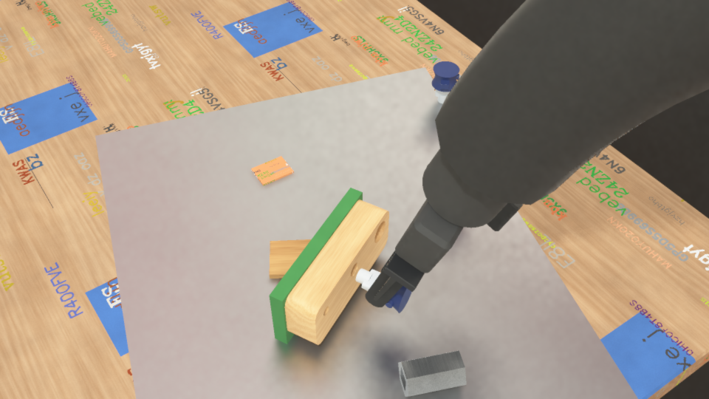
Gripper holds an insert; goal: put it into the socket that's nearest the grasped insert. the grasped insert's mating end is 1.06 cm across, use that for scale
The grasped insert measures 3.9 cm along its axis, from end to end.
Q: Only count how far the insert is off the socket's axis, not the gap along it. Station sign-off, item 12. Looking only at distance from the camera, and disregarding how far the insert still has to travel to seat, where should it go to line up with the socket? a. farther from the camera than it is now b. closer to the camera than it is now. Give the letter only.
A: a
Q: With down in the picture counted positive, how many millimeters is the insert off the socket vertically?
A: 2 mm
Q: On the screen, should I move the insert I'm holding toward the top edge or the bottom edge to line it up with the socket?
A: top
